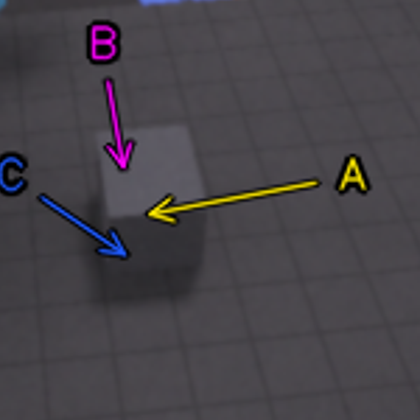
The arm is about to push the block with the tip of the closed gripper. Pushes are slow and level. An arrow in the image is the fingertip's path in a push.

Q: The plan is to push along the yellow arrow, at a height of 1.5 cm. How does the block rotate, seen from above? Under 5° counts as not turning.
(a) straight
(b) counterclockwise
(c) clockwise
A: c

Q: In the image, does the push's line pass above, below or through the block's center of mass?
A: Below it

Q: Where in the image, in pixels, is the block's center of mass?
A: (148, 197)

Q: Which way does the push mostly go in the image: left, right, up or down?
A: left

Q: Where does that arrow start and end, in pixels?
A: From (316, 182) to (150, 213)
